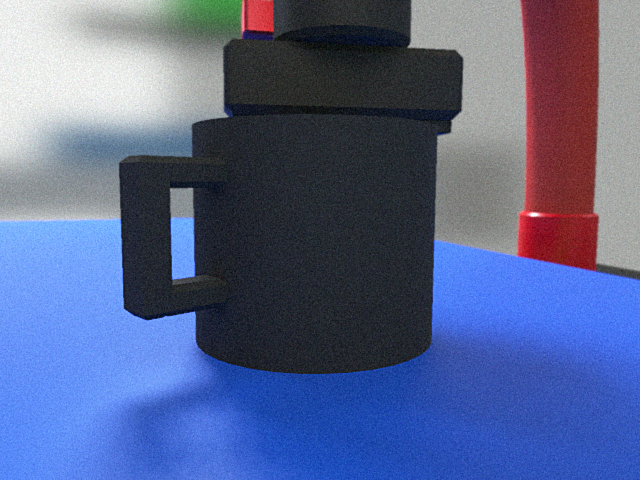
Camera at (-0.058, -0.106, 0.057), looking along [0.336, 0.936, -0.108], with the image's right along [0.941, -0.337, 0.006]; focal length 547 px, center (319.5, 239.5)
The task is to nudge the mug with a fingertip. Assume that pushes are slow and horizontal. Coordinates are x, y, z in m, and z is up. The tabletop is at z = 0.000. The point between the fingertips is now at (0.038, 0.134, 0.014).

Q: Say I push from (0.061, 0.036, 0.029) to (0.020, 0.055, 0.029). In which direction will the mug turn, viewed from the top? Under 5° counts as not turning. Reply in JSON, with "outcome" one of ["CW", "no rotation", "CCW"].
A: {"outcome": "CW"}
